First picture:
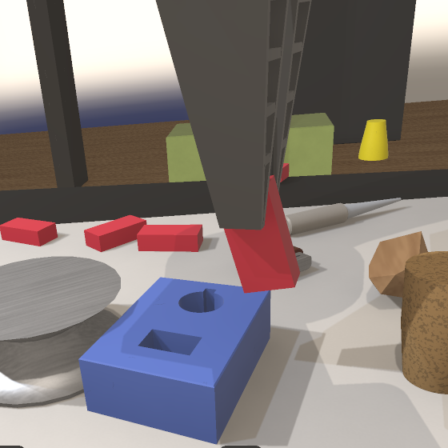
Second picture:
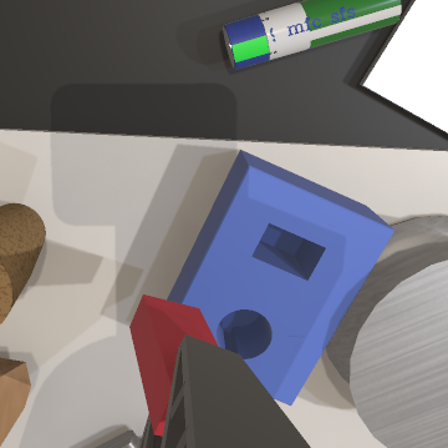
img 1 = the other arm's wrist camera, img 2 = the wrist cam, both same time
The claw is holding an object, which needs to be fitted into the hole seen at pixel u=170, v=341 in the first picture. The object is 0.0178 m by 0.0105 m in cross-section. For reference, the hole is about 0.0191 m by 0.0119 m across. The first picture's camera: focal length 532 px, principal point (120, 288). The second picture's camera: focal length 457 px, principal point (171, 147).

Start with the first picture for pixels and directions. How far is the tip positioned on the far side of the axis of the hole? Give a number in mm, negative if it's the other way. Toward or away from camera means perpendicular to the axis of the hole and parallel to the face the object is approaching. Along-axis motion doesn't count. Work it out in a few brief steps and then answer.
The first picture: tip at (272, 283), hole at (170, 341)
The second picture: tip at (165, 317), hole at (288, 252)
Let g be the gap along the axis, d the offset away from the first picture's camera, and s the offset to the right in the first picture
s ≈ 35.7 mm
In the first picture it looks 17.8 mm out along the axis: 0.85 g + 0.52 d - 0.06 s = 17.8
In the second picture it looks -39.5 mm across the axis (right is positive): -0.54 d - 0.84 s = -39.5
Solving: g = 12.7 mm, d = 17.6 mm
Final answer: +17.6

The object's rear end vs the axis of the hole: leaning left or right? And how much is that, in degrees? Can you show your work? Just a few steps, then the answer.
Tip at (272, 283)
10 mm back along its center line: (264, 258)
If it were straight, that would be at (272, 256)
The difference has a component of 7.7 px left
At about 3.0 px/mm, that's 7.7 / 3.0 = 2.6 mm
Its rear end leans asin(2.6 / 10) = 15° that way, so its tip points right
Final answer: left, 15°

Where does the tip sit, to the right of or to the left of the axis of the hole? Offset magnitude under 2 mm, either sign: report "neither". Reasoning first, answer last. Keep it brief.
Tip at (272, 283), hole at (170, 341)
Gap along the axis ≈ 12.7 mm
Pushed straight in, it lands at (271, 314)
Its miss has a component of 102.5 px right
Scale that way ≈ 2.87 px/mm
Offset = 102.5 / 2.87 = 35.7 mm
Final answer: right

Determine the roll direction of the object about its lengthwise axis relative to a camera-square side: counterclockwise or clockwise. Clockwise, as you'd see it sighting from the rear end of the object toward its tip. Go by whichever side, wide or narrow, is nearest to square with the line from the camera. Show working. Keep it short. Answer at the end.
Across its tip, its midline runs from (247, 286) to (297, 279)
Square to the camera, that would run from (247, 289) to (297, 276)
So it's rolled about 19° clockwise
Final answer: clockwise

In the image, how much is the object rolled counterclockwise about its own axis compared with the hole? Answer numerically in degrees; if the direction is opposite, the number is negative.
+2
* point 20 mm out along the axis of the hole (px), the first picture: (165, 289)
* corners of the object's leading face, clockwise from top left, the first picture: (251, 279), (300, 272), (294, 287), (244, 293)
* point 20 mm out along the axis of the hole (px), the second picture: (305, 285)
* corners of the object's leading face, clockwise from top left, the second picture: (143, 294), (199, 308), (185, 339), (129, 326)
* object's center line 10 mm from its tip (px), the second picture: (173, 339)
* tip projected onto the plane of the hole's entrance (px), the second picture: (166, 294)
